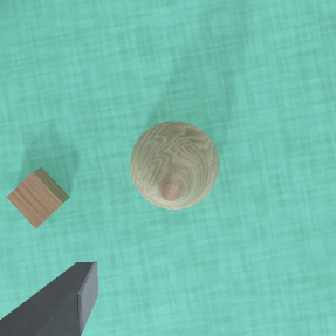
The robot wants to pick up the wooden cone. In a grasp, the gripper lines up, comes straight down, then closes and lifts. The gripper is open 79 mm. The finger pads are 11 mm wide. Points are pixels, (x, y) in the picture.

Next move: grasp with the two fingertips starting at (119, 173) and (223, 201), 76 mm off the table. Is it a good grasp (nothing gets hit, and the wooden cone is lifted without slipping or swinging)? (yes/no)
yes
